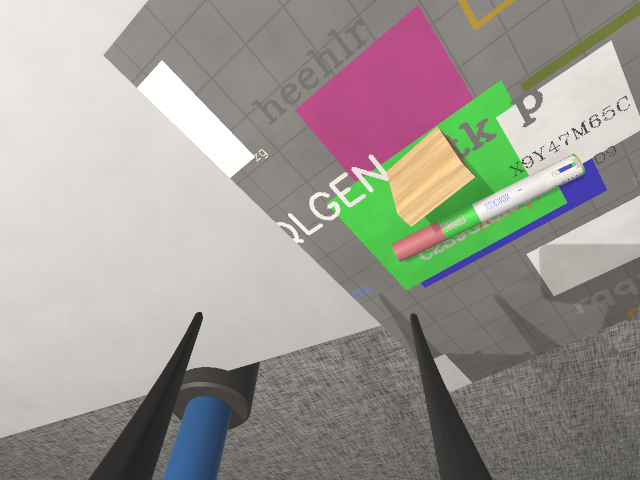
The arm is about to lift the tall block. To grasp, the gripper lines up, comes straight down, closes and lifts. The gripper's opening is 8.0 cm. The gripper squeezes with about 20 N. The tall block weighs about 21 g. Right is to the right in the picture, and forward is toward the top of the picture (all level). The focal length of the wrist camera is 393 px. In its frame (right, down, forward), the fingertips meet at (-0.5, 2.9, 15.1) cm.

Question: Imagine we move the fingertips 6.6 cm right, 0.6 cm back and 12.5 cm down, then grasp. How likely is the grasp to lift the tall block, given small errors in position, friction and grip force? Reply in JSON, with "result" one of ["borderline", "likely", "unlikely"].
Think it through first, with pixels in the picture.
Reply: Open fingertips: (356, 185) and (480, 184)
Their height above the table: 3.2 cm
Way in: clear.
The fingers overlap it by 2.9 cm from their tips.
Width at the pads: 2.4 cm
Once gripped, the pads press on it head-on.
Weight: about 21 g
Center of mass: (425, 174), 1.0 cm horizontally from the middle of where it's gripped
The pads can hold that.
Answer: {"result": "likely"}

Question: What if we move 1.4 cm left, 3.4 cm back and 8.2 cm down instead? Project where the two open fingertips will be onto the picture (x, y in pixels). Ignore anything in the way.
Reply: (225, 256) and (357, 256)

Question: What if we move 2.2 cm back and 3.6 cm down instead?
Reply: (229, 293) and (392, 294)

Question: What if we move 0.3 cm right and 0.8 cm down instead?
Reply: (216, 300) and (415, 301)

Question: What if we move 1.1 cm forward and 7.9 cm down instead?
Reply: (239, 194) and (388, 194)

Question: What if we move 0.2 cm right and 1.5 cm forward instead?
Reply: (200, 285) and (420, 286)

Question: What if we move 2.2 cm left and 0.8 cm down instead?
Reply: (155, 299) and (353, 300)

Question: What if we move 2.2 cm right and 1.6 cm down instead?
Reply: (265, 288) and (458, 289)

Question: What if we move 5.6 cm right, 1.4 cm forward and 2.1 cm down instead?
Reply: (346, 255) and (544, 256)
